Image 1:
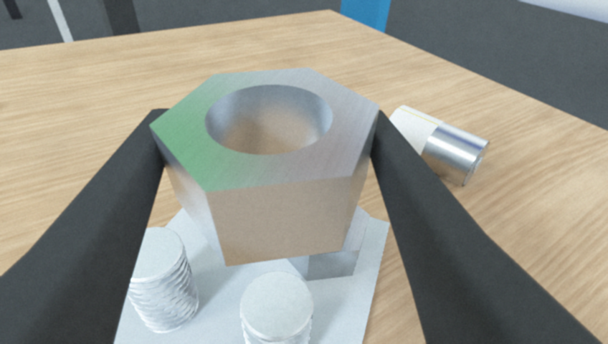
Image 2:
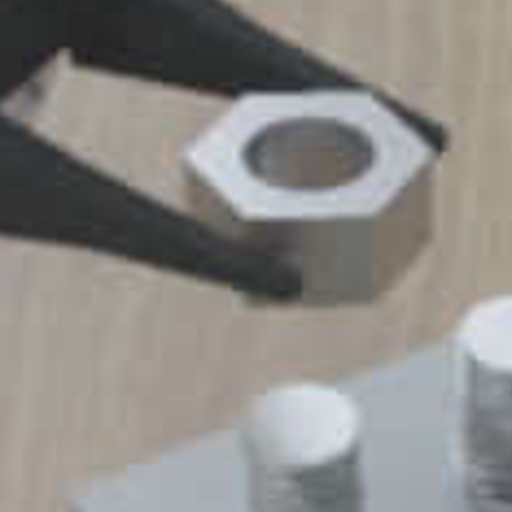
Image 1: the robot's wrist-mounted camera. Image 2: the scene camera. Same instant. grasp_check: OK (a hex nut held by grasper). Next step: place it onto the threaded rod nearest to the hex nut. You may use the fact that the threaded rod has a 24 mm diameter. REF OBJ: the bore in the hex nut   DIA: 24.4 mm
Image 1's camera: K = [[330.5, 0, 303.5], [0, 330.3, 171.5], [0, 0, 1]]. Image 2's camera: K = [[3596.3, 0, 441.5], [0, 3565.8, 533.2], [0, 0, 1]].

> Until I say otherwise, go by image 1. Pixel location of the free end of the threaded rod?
[277, 301]
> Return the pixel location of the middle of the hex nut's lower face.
[275, 189]
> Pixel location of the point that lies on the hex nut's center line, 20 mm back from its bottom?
[269, 116]
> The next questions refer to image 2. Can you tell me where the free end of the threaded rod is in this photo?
[301, 422]
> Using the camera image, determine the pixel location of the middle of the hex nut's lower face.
[311, 245]
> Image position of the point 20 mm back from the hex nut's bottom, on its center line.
[308, 155]
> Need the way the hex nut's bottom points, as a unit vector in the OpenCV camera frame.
[0.00, 0.76, 0.65]
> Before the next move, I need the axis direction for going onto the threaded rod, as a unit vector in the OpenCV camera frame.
[0.00, 0.72, 0.70]
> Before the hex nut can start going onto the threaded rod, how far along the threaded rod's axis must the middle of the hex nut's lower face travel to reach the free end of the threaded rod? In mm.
45.5 mm
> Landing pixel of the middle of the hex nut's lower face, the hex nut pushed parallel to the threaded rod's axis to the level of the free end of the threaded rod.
[316, 427]
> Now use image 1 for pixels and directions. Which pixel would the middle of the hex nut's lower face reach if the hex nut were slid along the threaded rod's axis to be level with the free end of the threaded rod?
[275, 291]
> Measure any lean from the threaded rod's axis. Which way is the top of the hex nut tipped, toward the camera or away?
toward
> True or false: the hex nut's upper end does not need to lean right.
false
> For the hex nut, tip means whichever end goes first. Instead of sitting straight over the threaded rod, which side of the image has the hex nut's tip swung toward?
Right
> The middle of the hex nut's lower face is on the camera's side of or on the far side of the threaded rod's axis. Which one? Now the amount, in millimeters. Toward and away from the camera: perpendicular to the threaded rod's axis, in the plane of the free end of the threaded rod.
far side, 3.4 mm
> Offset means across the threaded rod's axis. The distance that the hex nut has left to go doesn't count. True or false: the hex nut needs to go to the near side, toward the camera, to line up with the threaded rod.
True
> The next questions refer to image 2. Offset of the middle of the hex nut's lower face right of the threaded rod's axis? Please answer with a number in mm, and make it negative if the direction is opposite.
2.9
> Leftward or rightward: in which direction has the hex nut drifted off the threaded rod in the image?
Rightward
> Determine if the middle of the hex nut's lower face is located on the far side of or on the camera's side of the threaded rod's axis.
camera's side
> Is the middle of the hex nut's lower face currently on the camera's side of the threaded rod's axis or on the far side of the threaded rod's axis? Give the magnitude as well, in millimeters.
camera's side, 1.7 mm
